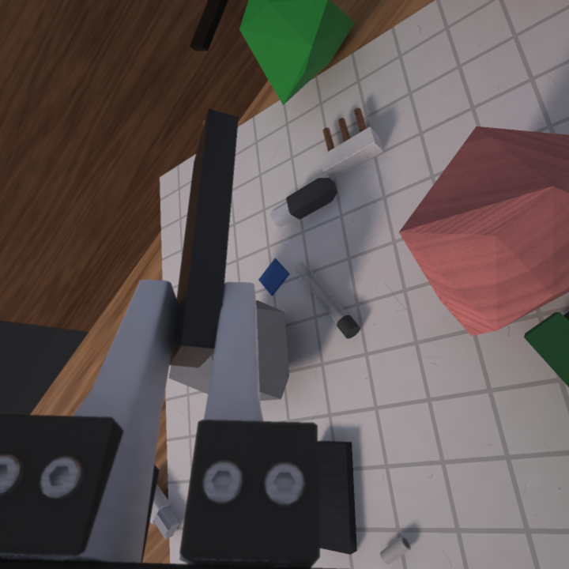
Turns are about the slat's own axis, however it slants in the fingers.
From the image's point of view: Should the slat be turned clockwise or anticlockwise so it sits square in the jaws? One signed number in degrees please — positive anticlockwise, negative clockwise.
20
